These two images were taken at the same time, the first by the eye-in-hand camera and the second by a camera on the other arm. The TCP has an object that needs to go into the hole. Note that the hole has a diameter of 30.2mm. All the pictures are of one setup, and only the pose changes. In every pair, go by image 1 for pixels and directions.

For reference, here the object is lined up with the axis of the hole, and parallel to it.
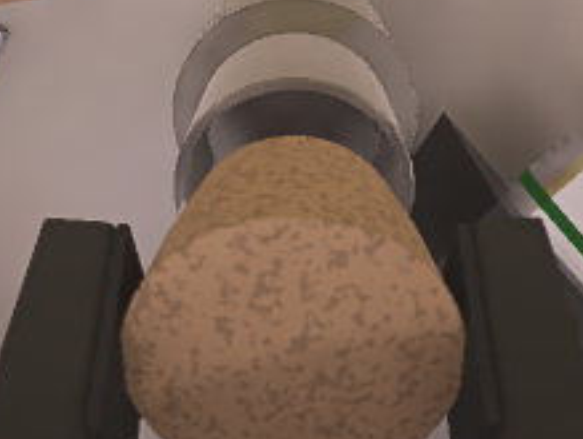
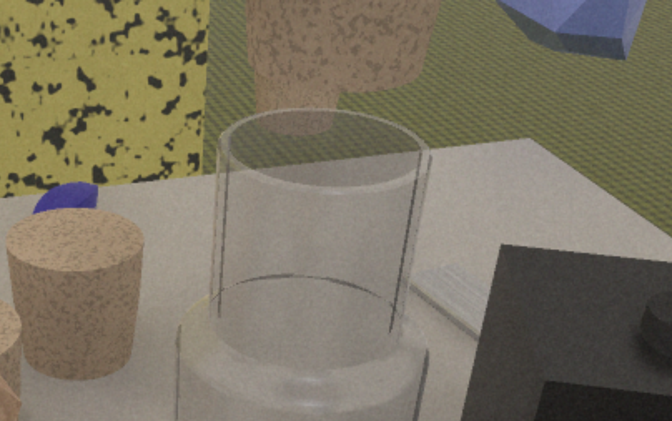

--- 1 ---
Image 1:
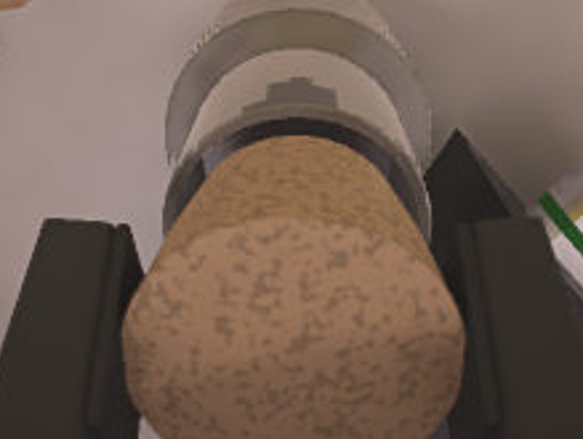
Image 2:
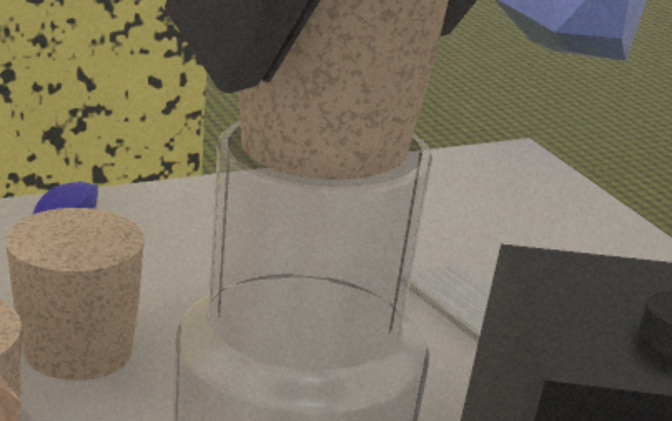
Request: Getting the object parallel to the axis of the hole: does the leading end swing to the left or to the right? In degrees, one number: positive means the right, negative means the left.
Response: -0.4
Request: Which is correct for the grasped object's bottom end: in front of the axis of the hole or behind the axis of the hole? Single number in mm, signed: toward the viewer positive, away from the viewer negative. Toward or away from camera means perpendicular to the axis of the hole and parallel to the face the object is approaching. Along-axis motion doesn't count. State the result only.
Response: 0.0

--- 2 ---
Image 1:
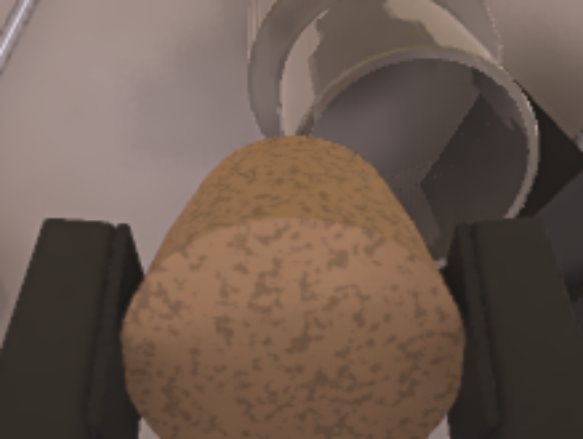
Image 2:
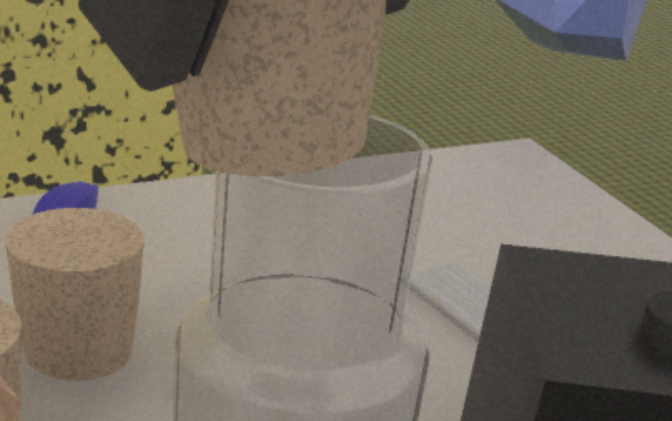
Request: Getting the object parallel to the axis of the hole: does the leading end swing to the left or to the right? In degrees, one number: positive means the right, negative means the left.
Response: -1.6
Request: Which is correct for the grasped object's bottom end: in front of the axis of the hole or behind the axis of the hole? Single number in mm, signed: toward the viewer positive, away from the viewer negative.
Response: -1.1

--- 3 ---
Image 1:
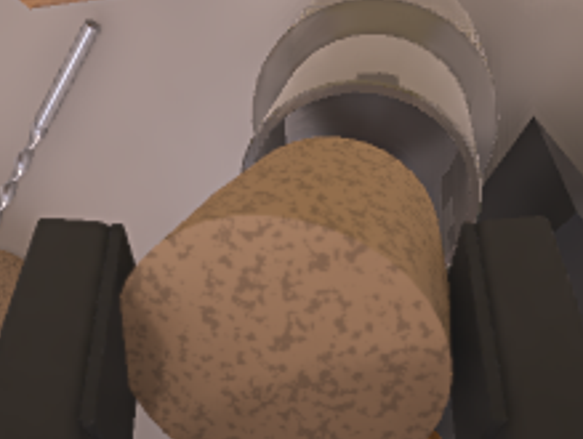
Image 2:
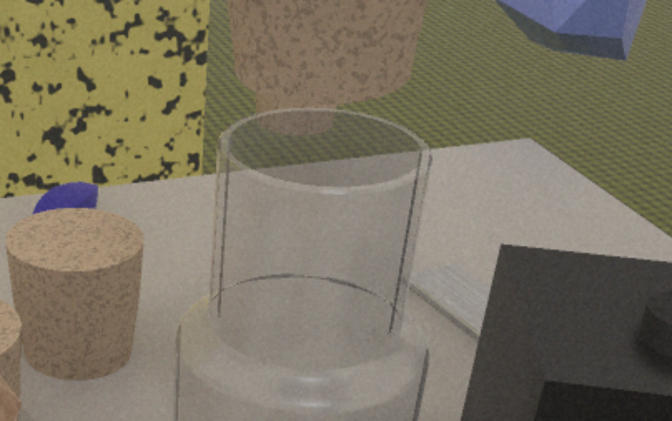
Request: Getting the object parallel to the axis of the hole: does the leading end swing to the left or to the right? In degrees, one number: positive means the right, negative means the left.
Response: -3.6

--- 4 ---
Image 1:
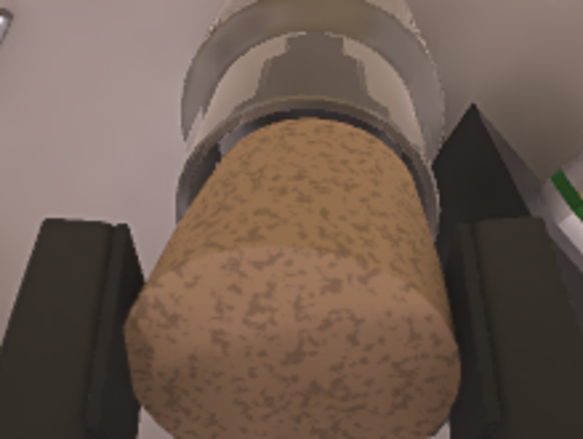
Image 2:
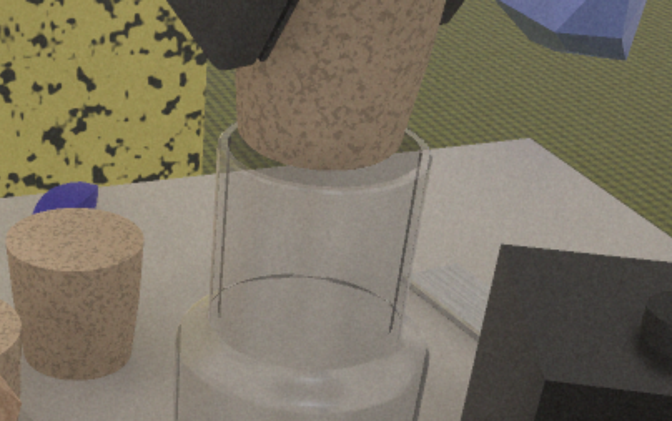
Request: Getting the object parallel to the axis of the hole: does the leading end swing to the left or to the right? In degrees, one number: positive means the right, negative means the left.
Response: -3.1
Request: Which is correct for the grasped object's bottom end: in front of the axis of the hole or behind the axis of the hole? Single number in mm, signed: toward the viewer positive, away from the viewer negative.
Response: 2.2

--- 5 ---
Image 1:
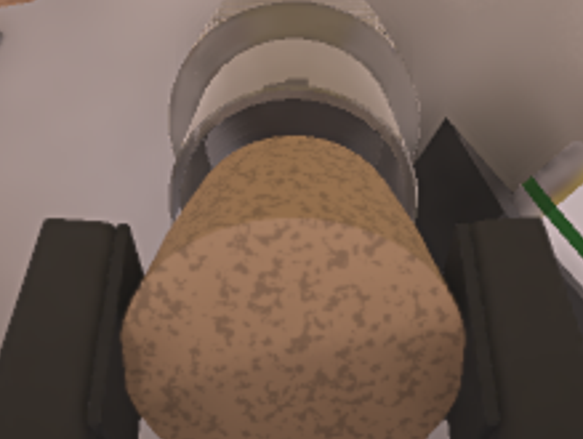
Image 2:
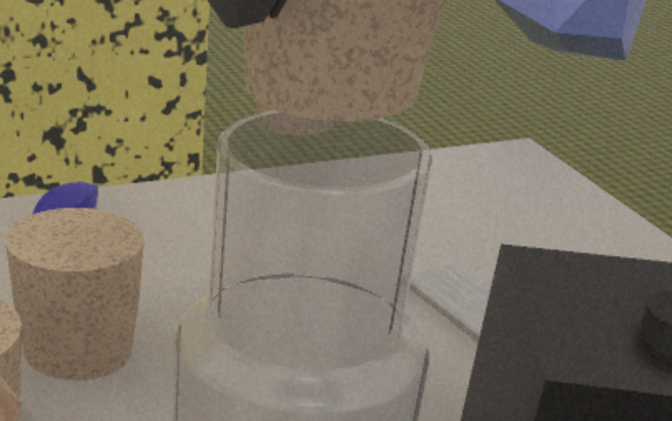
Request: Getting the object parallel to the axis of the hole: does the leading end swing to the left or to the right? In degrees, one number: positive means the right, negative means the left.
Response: 0.0
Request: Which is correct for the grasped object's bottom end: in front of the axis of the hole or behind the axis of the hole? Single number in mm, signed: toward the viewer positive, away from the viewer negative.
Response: 0.1
